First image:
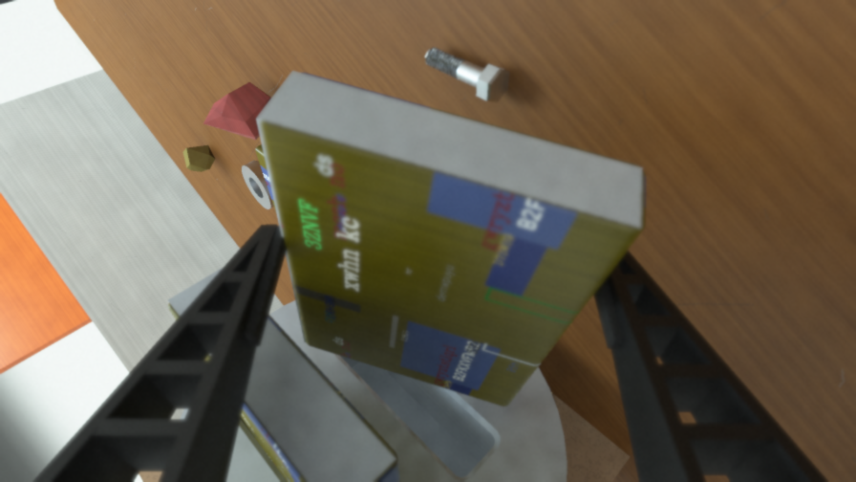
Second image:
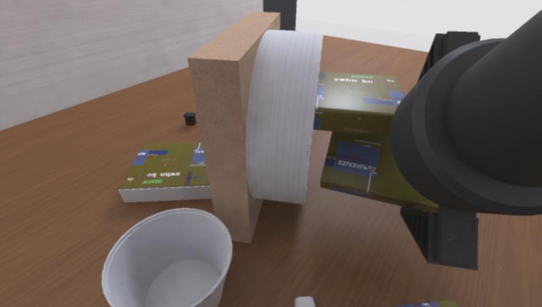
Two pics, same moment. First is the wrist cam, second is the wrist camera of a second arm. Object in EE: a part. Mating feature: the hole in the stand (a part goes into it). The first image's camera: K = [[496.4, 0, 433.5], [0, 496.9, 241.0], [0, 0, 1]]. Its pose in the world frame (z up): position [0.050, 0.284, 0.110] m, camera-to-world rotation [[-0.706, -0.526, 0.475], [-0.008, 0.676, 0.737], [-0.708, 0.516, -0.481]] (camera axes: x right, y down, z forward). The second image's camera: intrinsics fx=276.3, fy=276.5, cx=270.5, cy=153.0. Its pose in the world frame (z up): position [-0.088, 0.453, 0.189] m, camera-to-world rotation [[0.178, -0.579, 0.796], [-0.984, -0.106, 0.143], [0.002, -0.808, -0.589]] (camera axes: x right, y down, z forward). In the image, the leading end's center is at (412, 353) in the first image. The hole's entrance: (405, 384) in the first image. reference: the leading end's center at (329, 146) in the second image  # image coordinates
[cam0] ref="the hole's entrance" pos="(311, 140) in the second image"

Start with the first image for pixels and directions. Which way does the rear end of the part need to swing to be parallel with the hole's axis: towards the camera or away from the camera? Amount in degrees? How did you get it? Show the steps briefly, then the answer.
If it were straight, the part would be seen about 30° from end-on
It's seen about 23° from end-on
Its rear end leans 30 - 23 = 7° towards the camera, so its leading end points away from the camera
Answer: 7° away
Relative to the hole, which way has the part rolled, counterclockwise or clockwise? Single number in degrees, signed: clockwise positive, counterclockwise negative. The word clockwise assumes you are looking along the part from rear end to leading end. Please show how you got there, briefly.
Across its leading end, its midline runs from (314, 322) to (512, 384)
Matched to the hole, that would run from (346, 284) to (488, 432)
So it's rolled about 30° counterclockwise
Answer: -30
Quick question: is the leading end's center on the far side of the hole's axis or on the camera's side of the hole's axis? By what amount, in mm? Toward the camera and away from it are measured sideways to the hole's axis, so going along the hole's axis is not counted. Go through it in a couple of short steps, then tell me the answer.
The first image: leading end at (412, 353), hole at (405, 384)
The second image: leading end at (329, 146), hole at (311, 140)
Let g be the gap along the axis, d the offset away from the first image's camera, and s the offset to the right in the first image
s ≈ 3.2 mm
In the first image it looks 10.3 mm out along the axis: 0.45 g + 0.89 d - 0.02 s = 10.3
In the second image it looks 15.7 mm out along the axis: 1.0 g = 15.7
Solving: g = 15.7 mm, d = 3.7 mm
Answer: 3.7 mm to the far side
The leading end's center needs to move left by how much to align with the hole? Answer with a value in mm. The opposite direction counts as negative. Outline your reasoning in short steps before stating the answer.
Leading end at (412, 353), hole at (405, 384)
Gap along the axis ≈ 15.7 mm
Pushed straight in, it lands at (413, 374)
Its miss has a component of 8.8 px right
Scale that way ≈ 2.7 px/mm
Offset = 8.8 / 2.7 = 3.3 mm
Answer: +3.3
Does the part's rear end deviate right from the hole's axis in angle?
yes
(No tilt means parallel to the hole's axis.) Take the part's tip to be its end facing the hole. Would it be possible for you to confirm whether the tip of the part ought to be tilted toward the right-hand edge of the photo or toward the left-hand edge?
It ought to be tilted toward the right-hand edge.
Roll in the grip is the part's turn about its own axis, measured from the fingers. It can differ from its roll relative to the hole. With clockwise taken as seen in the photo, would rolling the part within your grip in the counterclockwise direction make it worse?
No
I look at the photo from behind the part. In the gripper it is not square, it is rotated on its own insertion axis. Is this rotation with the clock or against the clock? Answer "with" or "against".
with
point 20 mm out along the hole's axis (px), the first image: (403, 357)
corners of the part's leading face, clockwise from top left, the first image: (323, 303), (516, 362), (508, 407), (304, 343)
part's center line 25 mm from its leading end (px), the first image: (419, 320)
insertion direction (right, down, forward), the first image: [-0.01, 0.68, 0.74]
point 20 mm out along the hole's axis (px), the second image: (335, 142)
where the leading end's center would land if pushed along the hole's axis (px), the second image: (311, 144)
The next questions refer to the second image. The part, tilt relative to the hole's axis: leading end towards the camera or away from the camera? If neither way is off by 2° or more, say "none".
away
